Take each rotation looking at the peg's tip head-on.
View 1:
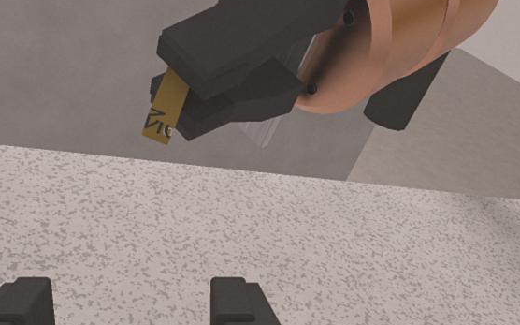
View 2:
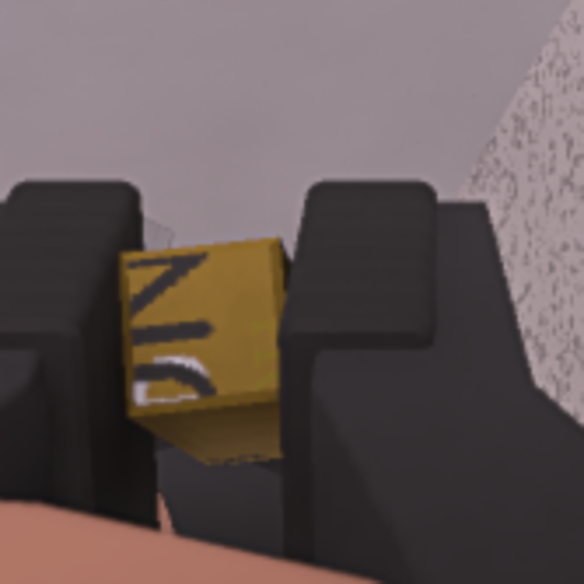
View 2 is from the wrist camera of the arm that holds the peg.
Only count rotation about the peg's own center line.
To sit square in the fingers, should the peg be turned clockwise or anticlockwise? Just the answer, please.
anticlockwise

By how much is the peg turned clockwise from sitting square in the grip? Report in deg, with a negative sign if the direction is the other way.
+6
